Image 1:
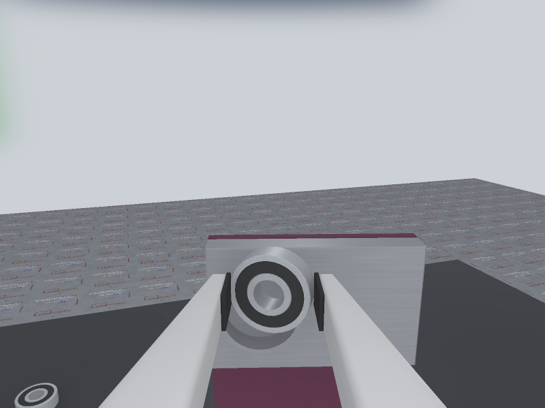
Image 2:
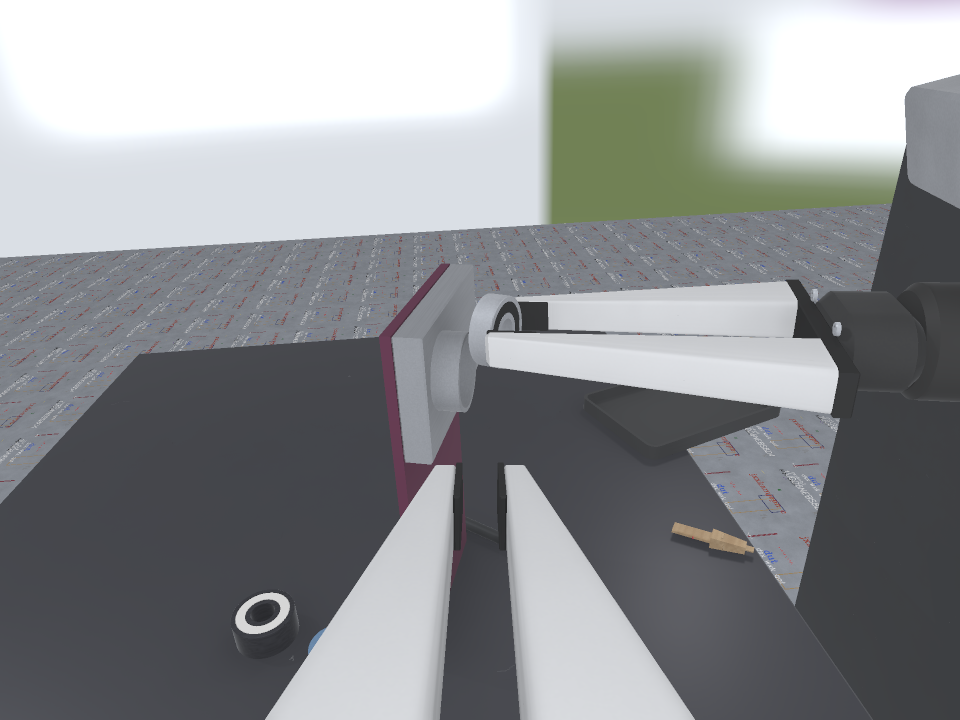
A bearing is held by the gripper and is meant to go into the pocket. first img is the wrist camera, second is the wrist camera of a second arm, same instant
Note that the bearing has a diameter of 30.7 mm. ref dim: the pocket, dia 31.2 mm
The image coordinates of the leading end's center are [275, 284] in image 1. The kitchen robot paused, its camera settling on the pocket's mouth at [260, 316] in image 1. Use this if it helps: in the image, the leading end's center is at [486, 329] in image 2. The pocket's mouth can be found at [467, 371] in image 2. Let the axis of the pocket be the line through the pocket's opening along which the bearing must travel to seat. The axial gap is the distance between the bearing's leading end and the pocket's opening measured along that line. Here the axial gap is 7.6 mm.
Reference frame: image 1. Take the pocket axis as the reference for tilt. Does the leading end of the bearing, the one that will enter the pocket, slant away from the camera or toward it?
away
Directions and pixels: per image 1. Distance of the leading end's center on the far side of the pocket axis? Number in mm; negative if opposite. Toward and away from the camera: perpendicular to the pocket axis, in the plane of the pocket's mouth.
-17.7
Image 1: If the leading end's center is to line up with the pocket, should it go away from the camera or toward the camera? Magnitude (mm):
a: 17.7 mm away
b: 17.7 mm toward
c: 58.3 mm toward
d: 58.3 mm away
a
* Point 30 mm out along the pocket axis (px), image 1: [260, 360]
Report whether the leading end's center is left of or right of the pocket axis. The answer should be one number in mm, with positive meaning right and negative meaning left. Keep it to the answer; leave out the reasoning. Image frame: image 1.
+6.3
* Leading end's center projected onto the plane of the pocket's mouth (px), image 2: [468, 328]
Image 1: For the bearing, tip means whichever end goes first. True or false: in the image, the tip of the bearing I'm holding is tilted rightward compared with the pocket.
True
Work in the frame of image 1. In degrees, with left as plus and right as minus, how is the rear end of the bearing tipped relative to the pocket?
+17°
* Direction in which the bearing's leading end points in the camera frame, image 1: [0.26, -0.23, 0.94]
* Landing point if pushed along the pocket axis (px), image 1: [274, 276]
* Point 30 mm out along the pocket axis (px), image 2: [537, 376]
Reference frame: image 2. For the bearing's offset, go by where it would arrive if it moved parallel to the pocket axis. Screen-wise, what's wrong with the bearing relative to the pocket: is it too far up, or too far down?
It's too far up on the screen.
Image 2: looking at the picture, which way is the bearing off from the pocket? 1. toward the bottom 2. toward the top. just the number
2
